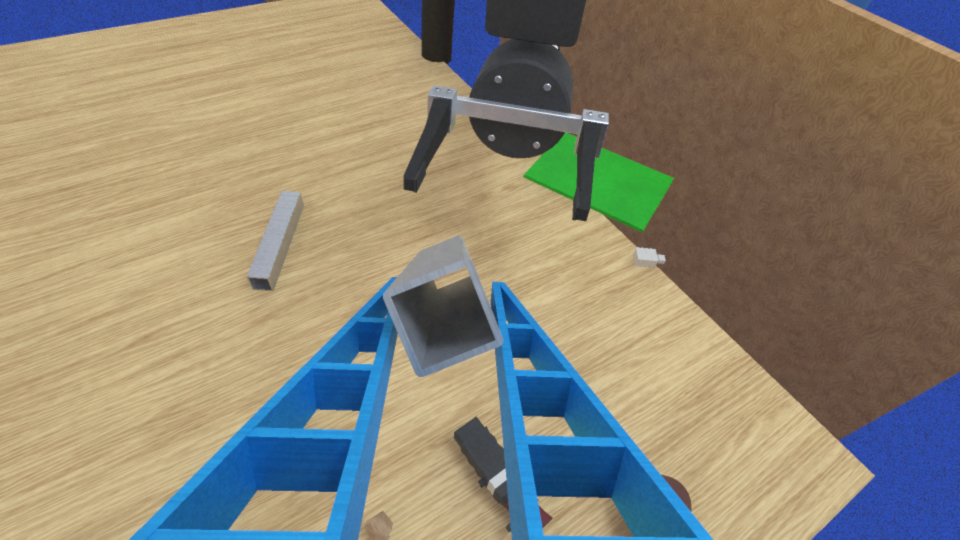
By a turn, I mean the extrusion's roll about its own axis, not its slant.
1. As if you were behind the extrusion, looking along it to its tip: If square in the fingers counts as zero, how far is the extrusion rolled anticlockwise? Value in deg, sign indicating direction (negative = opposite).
25

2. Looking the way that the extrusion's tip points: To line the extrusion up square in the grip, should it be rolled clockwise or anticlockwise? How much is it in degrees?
25° clockwise

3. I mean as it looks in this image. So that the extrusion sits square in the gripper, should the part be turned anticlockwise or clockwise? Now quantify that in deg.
25° clockwise

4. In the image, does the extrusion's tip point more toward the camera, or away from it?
away

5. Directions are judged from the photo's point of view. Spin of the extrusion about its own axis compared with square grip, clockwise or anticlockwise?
anticlockwise
